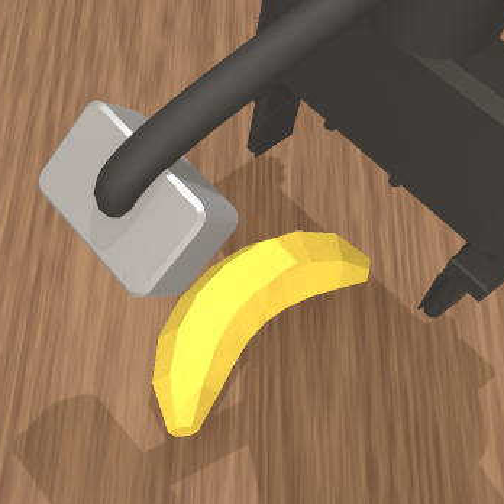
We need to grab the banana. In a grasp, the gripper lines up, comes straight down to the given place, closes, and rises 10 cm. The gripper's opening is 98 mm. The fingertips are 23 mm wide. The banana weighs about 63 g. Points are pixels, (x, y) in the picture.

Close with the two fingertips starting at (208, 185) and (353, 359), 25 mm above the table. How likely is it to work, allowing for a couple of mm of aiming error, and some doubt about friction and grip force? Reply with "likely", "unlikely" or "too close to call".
too close to call
